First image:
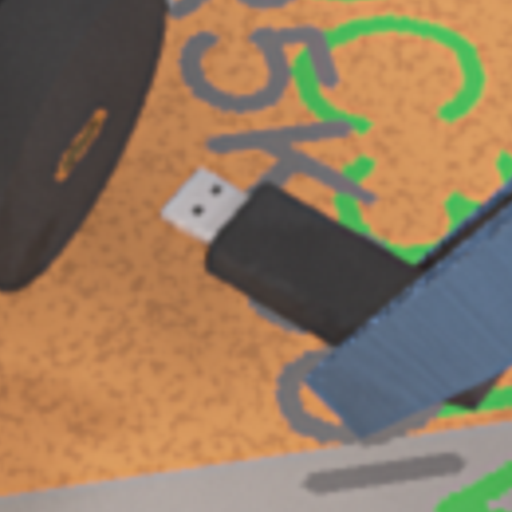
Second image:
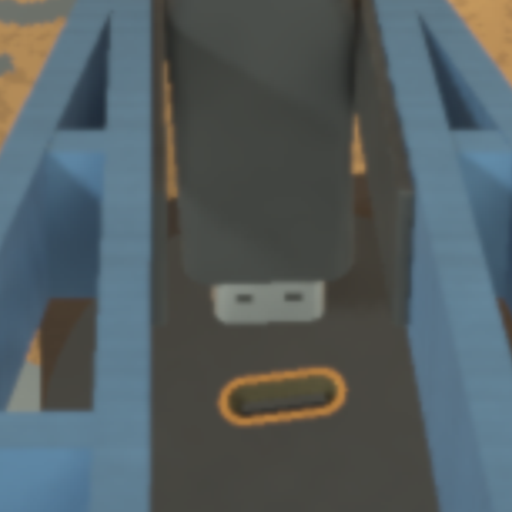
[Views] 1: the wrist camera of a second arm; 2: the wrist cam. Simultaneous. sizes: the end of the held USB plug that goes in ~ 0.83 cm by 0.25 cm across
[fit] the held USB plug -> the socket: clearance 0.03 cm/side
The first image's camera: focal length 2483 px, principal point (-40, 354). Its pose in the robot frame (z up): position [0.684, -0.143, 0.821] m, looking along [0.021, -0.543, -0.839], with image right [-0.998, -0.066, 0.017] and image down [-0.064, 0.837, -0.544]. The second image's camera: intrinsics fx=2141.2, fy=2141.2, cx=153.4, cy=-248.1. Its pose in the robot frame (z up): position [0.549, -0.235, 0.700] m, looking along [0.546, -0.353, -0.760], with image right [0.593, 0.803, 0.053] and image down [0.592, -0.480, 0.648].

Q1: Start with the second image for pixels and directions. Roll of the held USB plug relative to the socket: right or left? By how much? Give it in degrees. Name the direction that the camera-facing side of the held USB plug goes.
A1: Left, 3°
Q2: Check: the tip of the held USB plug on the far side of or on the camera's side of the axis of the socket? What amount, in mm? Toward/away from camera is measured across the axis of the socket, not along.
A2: Camera's side, 1 mm
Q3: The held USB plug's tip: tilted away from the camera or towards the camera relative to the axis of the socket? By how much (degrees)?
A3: Away, 1°
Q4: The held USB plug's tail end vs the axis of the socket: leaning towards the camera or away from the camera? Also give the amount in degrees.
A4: Towards, 1°
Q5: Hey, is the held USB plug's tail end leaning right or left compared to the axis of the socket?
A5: Right
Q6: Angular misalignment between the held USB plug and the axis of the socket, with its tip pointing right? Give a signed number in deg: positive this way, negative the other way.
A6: -5
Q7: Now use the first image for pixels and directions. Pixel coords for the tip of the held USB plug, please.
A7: (180, 192)
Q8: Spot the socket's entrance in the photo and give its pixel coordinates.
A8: (80, 144)
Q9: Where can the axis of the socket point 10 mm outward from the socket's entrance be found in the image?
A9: (160, 183)
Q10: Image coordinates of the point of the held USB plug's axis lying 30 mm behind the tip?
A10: (418, 332)
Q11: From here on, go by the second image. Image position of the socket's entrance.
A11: (282, 396)
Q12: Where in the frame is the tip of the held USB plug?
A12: (269, 309)
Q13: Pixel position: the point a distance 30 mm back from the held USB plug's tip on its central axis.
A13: (259, 46)
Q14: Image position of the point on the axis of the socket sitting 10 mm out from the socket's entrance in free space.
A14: (268, 323)
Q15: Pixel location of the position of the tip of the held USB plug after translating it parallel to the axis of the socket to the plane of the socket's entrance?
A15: (286, 401)
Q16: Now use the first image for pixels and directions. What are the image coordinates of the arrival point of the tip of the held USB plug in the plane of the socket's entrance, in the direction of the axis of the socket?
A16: (79, 143)
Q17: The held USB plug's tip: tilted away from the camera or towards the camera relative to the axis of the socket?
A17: Away
